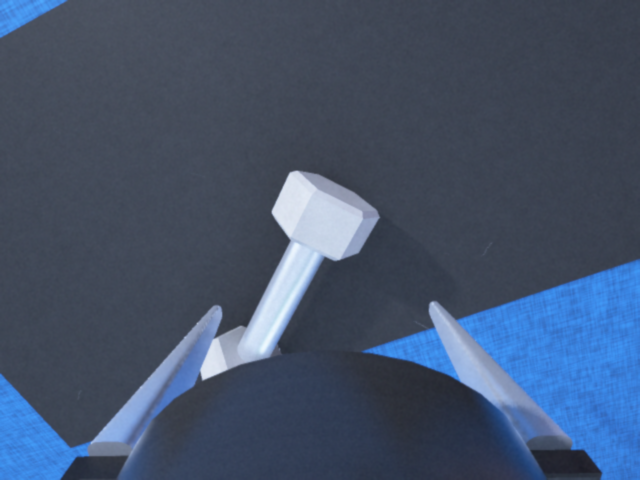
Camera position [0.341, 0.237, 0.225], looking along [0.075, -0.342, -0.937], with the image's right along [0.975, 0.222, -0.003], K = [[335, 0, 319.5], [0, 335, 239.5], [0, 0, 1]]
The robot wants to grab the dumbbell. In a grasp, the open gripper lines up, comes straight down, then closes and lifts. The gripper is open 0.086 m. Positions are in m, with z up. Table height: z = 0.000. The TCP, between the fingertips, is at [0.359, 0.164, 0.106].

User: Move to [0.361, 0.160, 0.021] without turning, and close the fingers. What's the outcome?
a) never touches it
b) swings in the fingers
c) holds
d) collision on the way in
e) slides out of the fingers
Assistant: b
